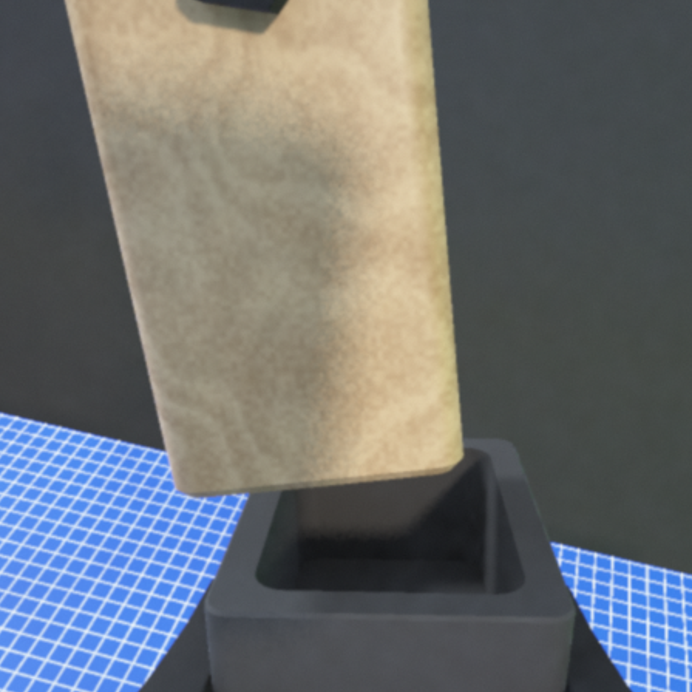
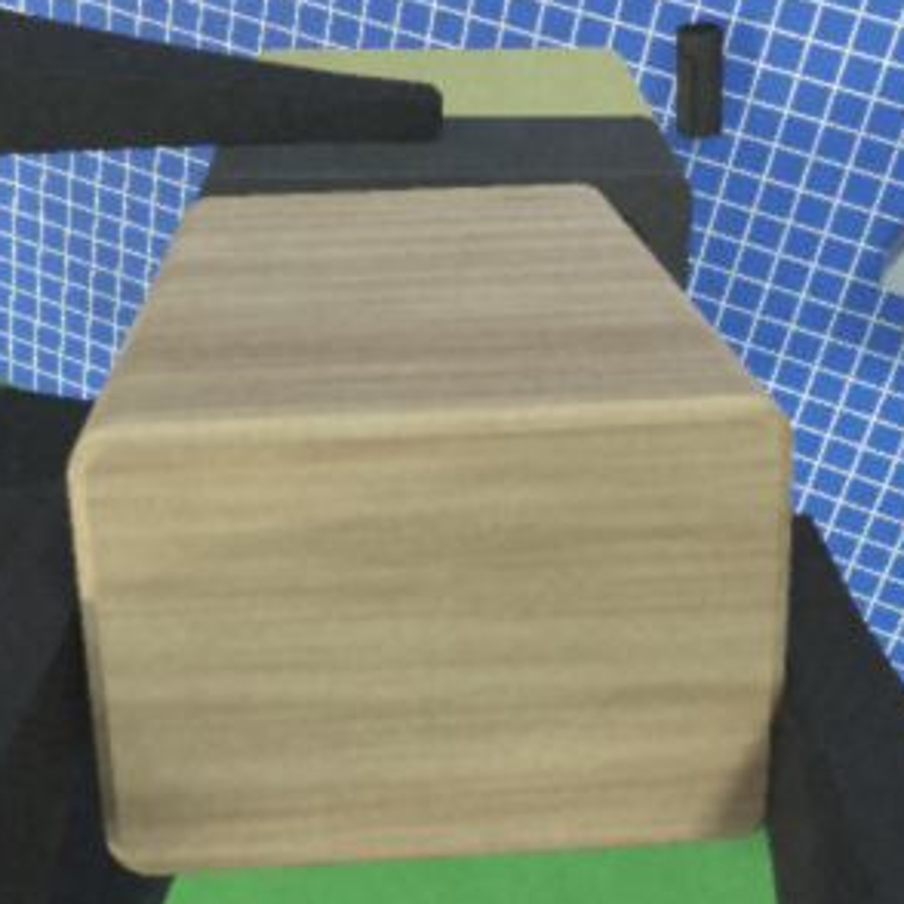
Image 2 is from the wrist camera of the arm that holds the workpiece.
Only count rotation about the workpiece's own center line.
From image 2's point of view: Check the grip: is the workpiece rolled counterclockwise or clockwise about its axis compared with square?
Counterclockwise
